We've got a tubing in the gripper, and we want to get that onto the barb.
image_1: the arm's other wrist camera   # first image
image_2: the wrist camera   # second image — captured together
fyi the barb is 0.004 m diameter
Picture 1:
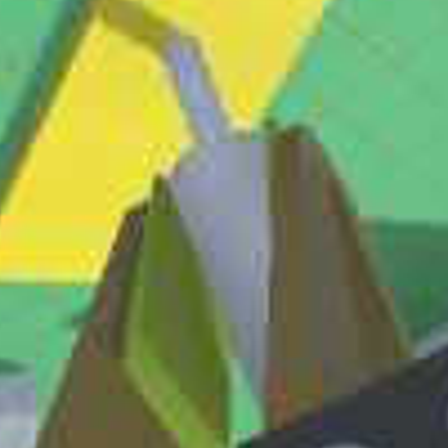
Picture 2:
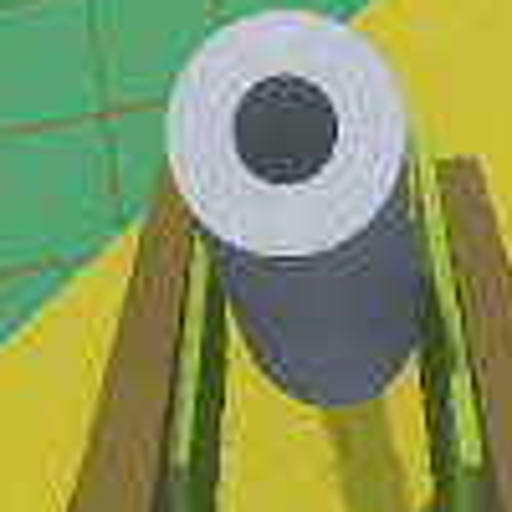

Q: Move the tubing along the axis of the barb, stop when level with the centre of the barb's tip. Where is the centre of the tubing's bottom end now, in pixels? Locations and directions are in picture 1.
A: [209, 135]
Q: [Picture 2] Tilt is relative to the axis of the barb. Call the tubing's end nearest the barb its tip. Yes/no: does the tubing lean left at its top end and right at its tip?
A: yes
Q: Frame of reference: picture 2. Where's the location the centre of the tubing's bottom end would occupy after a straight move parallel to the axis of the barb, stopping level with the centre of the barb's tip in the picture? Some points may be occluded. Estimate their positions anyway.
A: [331, 322]
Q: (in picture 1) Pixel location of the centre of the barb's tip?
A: [216, 144]
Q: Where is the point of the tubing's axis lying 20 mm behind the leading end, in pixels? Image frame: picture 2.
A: [307, 218]
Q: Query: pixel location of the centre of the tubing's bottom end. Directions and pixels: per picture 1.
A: [221, 165]
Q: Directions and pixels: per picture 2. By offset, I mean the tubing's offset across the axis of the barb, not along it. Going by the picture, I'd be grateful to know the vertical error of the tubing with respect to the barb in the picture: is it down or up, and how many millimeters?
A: Down, 2 mm
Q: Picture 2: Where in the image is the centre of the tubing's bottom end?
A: [330, 308]
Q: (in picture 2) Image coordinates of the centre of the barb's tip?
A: [332, 290]
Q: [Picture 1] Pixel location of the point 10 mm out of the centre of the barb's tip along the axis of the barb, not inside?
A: [248, 230]
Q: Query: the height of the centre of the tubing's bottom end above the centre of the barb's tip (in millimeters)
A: 4
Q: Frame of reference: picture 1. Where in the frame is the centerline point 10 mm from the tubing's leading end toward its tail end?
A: [259, 252]
